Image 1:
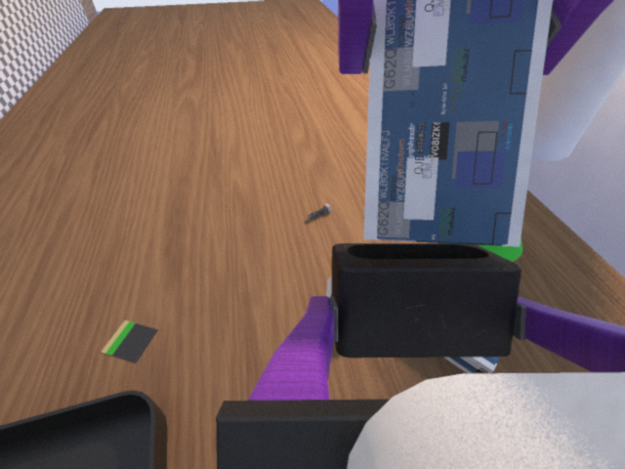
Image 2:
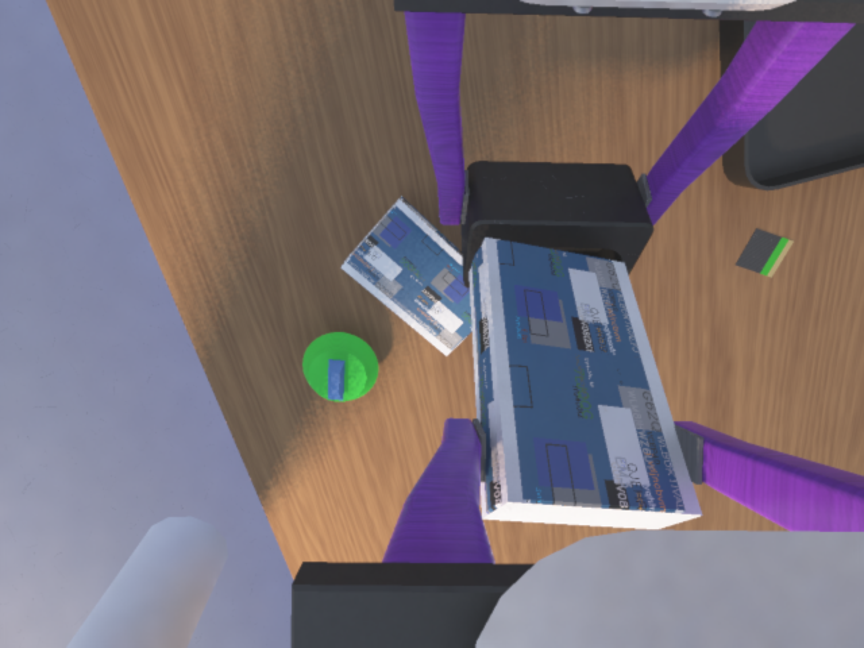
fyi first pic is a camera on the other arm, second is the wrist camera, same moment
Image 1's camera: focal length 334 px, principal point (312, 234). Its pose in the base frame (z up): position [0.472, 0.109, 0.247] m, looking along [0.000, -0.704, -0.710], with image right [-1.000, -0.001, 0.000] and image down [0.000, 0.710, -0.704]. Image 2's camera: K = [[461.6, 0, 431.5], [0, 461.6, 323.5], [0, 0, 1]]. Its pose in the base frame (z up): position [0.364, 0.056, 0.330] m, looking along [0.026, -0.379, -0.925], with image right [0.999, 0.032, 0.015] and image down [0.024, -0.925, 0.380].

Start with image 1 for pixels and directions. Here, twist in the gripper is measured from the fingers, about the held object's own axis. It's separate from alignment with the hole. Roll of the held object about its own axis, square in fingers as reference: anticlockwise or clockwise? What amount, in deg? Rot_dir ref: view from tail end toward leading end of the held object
12.5° clockwise
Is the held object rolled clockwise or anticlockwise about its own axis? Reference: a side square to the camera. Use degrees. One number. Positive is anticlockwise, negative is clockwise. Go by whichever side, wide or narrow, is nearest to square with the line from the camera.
9.0
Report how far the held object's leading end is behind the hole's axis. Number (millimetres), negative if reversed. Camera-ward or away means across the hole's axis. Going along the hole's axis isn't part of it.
-8.9
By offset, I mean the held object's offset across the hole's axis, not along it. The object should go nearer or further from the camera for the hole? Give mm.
Further, 8.9 mm.
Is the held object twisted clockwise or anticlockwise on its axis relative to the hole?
clockwise
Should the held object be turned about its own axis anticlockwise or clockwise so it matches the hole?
anticlockwise
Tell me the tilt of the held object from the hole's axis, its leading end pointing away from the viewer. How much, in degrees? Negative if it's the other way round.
0.0
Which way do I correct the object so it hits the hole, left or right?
left
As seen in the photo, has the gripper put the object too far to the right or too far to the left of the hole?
It has put it too far to the right.
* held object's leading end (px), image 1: (435, 237)
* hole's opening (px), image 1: (415, 251)
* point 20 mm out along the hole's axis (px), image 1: (418, 210)
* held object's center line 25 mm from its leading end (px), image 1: (440, 180)
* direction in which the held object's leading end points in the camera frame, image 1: [0.00, 0.98, 0.21]
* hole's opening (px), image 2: (546, 268)
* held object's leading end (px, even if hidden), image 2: (544, 267)
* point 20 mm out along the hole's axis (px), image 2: (552, 303)
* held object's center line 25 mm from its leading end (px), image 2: (552, 315)
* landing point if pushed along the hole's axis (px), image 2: (541, 251)
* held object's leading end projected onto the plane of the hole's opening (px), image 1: (434, 257)
